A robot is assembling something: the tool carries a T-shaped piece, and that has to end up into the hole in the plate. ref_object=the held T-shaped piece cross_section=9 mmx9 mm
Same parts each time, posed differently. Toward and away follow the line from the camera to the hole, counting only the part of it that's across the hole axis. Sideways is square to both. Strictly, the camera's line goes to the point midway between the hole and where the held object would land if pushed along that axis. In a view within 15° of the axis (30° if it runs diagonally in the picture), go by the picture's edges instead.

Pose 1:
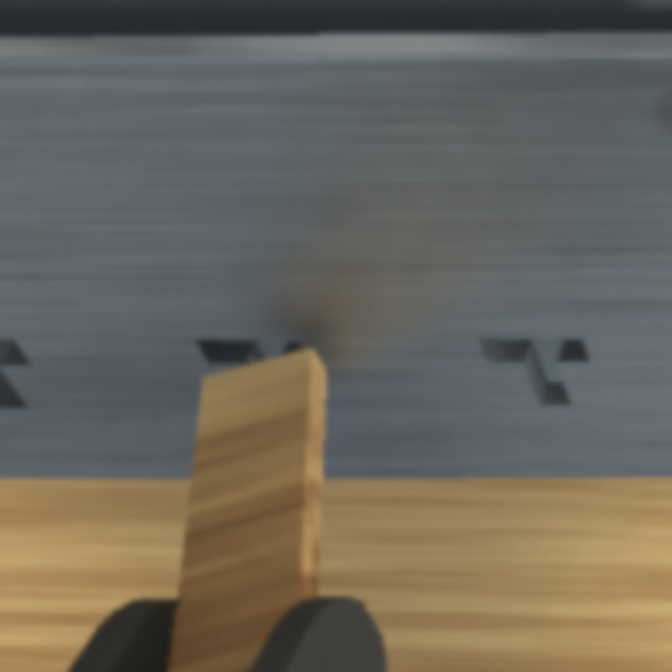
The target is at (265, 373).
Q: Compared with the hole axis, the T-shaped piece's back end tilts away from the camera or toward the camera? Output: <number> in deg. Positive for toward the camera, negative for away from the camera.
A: +12

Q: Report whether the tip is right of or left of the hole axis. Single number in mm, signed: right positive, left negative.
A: +1.9

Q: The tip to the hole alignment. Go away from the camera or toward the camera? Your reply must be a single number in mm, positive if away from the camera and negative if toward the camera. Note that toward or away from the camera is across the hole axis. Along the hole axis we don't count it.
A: +1.6
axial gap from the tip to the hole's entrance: 2.5 mm

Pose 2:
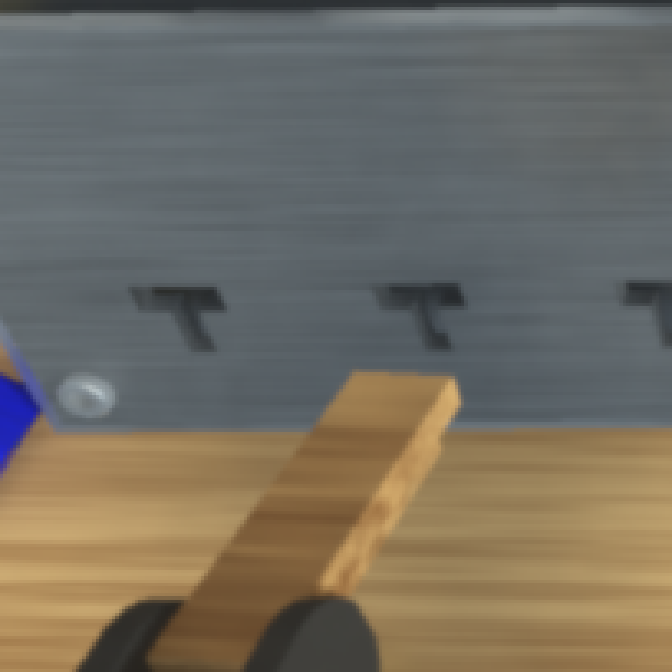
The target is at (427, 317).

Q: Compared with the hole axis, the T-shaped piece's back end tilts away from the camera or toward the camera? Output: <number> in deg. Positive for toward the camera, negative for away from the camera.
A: +1

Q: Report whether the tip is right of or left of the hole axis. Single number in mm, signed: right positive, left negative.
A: +3.1

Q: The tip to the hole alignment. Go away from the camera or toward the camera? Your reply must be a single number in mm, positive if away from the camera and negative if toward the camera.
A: +11.3
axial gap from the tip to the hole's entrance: 21.2 mm

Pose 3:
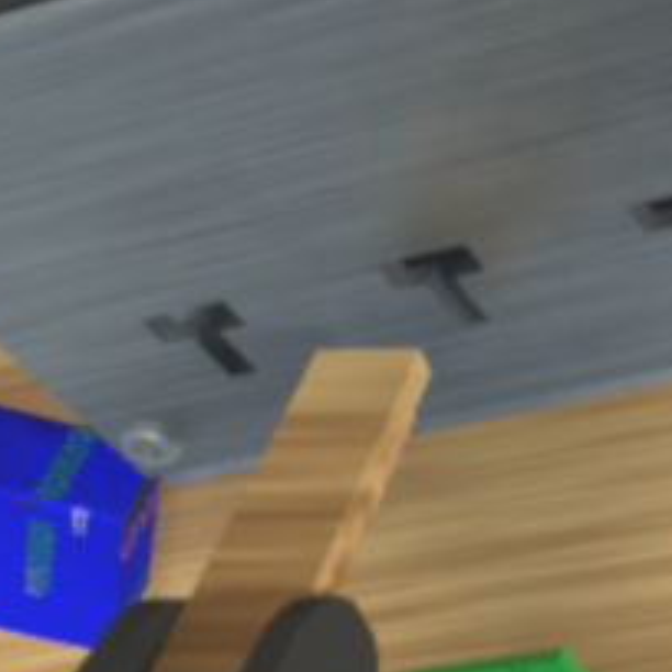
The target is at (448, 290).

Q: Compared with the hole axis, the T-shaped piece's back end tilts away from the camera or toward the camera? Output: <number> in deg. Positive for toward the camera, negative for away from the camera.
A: 0

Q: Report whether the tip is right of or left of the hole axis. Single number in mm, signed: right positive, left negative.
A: -1.5

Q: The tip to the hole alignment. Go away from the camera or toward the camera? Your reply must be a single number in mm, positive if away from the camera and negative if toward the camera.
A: -6.4
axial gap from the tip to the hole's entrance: 6.9 mm

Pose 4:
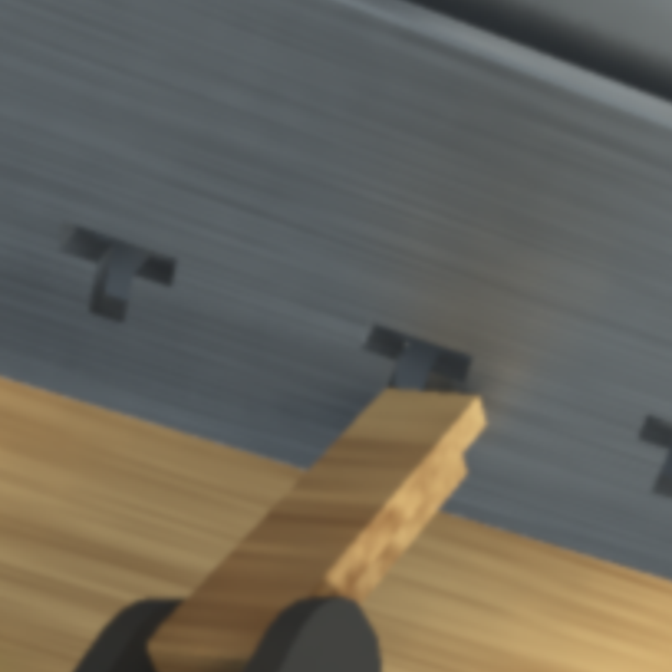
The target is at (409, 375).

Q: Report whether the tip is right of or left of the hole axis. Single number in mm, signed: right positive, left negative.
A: +4.9

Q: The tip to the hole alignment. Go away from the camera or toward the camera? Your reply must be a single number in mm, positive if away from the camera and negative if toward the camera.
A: -3.4
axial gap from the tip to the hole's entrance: 1.2 mm

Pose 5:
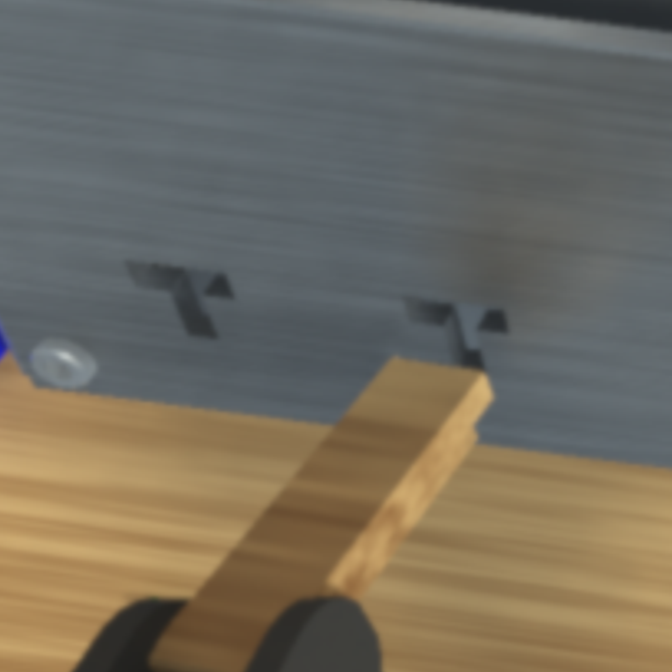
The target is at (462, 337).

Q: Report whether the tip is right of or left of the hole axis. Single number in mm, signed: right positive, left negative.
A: +1.9

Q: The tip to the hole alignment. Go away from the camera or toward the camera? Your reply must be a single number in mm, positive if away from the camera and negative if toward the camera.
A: -1.5
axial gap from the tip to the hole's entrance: 5.4 mm

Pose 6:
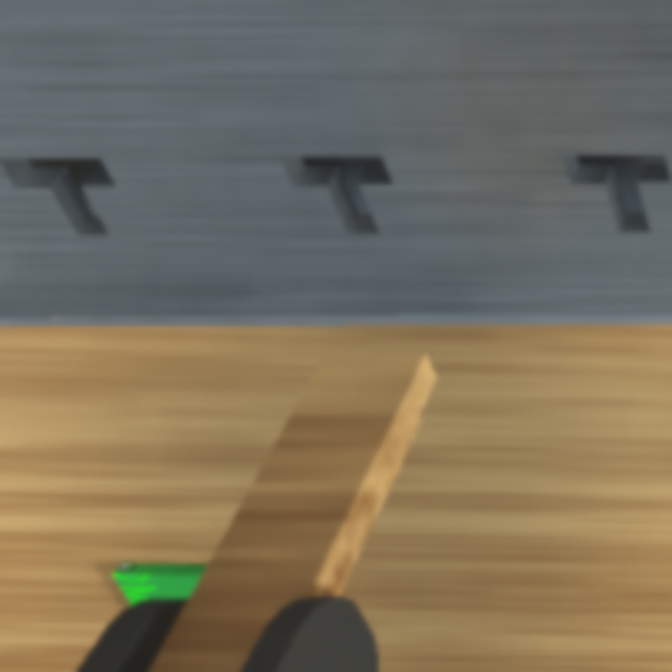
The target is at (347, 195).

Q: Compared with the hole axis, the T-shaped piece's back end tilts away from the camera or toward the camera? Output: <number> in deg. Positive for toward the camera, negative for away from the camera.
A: 0

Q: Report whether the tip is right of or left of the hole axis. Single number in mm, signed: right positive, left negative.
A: +10.8

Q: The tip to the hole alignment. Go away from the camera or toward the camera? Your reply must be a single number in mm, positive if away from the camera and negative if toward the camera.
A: -7.1
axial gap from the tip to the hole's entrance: 12.2 mm

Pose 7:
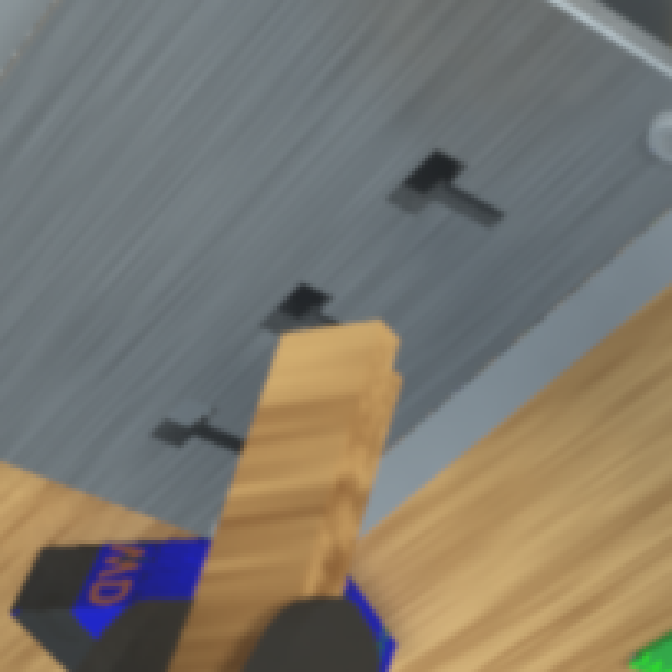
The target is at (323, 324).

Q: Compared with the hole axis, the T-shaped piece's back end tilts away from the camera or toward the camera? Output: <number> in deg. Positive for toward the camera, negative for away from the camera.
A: -6

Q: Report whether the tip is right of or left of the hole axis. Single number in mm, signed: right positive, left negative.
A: +3.9

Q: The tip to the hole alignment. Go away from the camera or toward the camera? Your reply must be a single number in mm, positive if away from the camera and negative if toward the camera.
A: +20.6
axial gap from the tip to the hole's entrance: 17.0 mm

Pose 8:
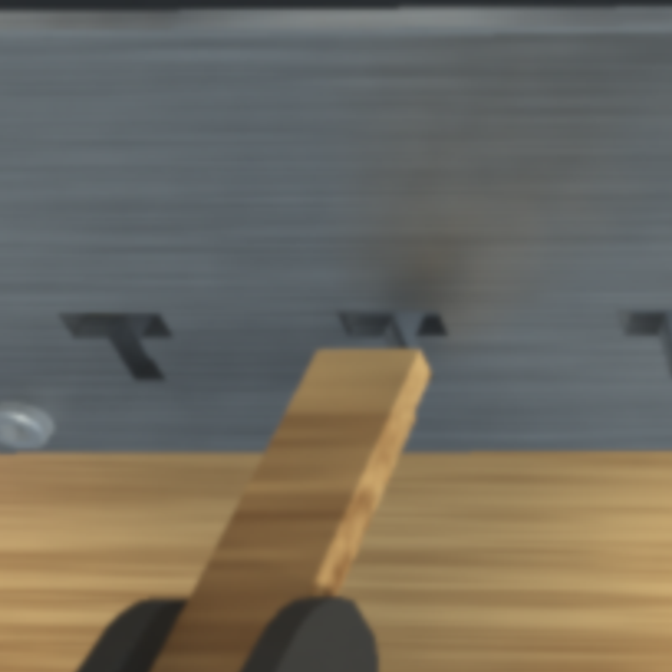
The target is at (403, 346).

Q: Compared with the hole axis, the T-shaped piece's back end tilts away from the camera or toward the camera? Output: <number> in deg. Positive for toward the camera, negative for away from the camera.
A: 0

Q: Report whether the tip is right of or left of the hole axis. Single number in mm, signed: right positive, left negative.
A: 0.0

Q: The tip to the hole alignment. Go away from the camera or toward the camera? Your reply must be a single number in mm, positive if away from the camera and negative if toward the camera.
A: 0.0
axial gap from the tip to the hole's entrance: 4.2 mm
